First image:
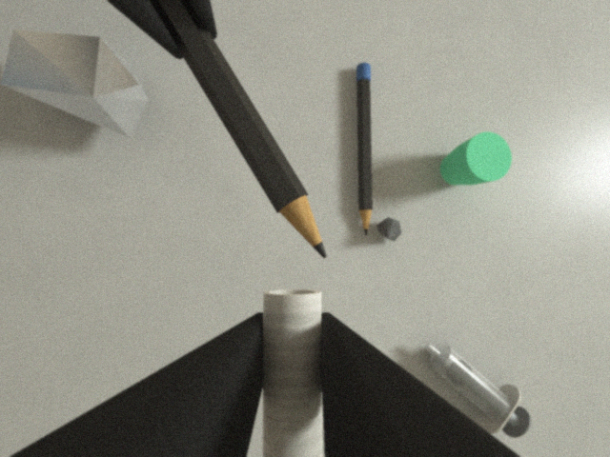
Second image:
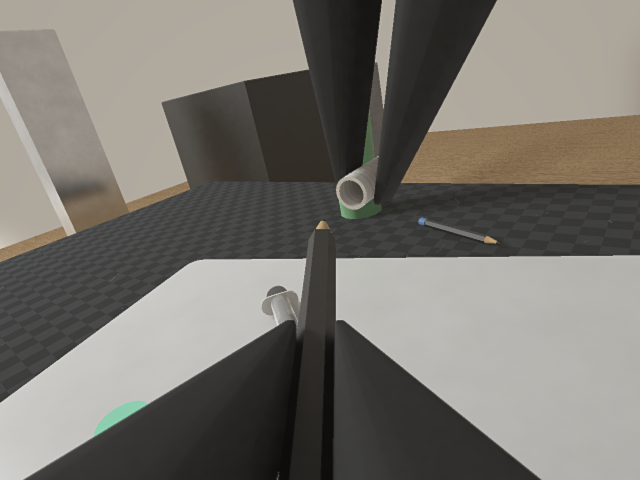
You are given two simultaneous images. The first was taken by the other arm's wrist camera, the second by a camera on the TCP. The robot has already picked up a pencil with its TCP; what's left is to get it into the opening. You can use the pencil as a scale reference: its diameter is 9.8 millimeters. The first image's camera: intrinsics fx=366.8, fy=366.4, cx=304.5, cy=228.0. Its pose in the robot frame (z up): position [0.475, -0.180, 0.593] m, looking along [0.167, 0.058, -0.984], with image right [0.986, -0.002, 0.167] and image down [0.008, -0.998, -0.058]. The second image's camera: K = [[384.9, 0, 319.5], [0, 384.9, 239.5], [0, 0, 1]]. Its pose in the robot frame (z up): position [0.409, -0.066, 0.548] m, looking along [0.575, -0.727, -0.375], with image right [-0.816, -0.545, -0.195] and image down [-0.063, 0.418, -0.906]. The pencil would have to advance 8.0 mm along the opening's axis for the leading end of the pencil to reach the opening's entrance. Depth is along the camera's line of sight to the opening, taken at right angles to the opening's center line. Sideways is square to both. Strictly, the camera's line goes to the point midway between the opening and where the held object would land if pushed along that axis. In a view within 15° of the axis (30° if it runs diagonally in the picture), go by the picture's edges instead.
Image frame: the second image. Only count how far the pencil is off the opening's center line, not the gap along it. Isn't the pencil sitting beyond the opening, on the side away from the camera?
Yes
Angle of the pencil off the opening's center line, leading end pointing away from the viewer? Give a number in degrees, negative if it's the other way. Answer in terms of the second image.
25
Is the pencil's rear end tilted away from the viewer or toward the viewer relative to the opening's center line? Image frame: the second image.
toward
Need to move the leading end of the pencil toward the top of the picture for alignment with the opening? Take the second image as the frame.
yes
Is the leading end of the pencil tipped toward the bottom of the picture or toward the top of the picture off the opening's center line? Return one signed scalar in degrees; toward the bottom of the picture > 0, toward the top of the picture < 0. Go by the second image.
-19
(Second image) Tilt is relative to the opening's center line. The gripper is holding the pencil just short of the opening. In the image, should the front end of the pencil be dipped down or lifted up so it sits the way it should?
down
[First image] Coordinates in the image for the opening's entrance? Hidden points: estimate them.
(292,291)
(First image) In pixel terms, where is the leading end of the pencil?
(325,257)
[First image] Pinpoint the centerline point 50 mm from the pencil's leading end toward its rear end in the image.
(229,100)
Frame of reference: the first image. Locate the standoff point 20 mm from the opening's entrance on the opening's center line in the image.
(292,208)
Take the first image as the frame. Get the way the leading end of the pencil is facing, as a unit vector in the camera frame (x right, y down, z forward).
[0.52, 0.85, -0.05]
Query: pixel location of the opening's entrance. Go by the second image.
(351,193)
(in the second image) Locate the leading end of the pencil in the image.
(323,219)
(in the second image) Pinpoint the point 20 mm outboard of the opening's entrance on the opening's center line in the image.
(323,212)
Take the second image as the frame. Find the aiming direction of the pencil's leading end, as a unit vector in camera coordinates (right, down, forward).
[0.04, -0.47, 0.88]
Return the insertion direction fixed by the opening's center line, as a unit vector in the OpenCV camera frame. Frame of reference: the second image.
[0.54, -0.43, 0.72]
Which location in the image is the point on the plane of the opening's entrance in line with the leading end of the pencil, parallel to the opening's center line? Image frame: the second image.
(333,212)
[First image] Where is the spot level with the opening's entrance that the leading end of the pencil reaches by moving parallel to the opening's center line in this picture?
(325,287)
